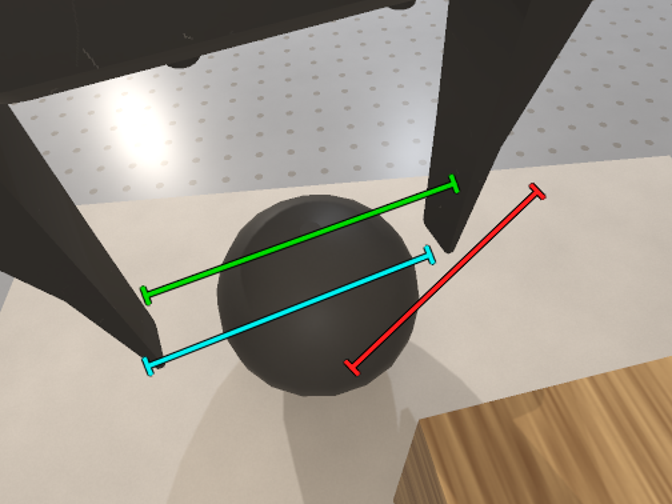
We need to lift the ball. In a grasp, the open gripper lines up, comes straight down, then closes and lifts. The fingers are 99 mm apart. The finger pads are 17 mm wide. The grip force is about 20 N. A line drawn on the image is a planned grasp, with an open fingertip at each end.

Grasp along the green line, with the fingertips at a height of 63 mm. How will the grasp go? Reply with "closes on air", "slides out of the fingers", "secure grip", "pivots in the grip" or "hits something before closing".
slides out of the fingers
